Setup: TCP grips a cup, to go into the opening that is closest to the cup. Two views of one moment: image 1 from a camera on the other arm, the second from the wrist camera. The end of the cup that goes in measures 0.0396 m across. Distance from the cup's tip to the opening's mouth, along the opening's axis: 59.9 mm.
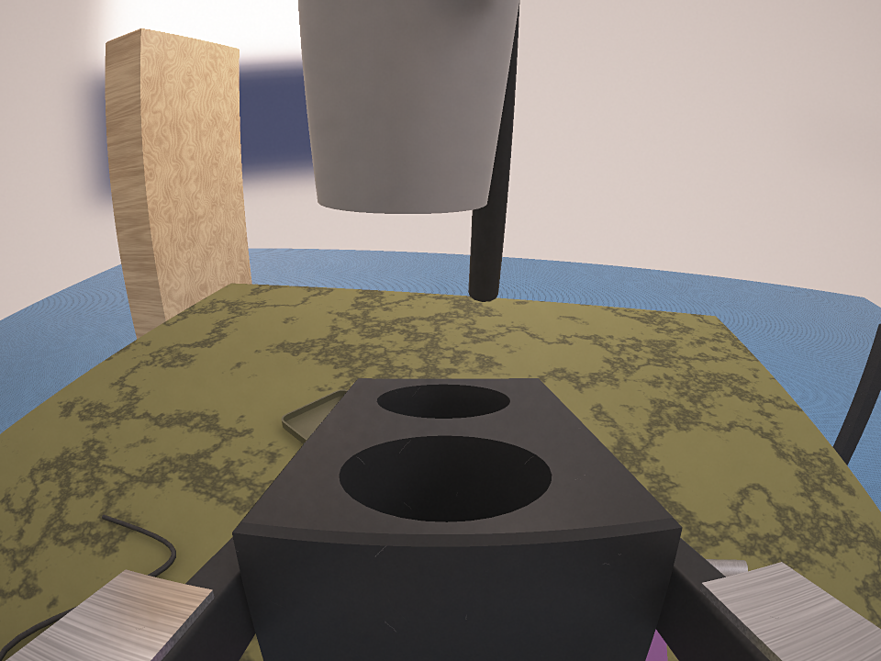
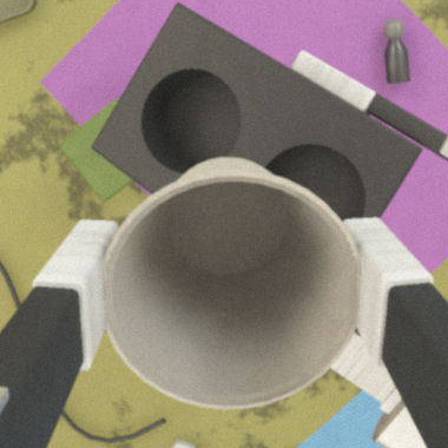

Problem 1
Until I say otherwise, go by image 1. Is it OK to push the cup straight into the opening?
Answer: No. Tilt the cup's rear end 19° away from the viewer, pivoting on its leading end. Shift the cup 9 mm to the right and 15 mm toward the viewer. Then push it straight in.
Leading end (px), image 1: x=402, y=198
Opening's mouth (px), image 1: x=445, y=470
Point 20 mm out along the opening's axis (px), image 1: x=445, y=380
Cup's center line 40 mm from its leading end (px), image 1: x=407, y=30
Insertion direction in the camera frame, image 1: [0.00, 0.99, 0.11]
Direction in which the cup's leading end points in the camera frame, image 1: [-0.04, 0.91, 0.42]
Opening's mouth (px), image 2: x=309, y=199
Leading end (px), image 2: x=227, y=218
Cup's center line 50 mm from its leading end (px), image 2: x=230, y=272
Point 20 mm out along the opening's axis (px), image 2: x=301, y=204
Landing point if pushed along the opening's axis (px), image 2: x=267, y=201
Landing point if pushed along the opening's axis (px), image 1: x=404, y=446
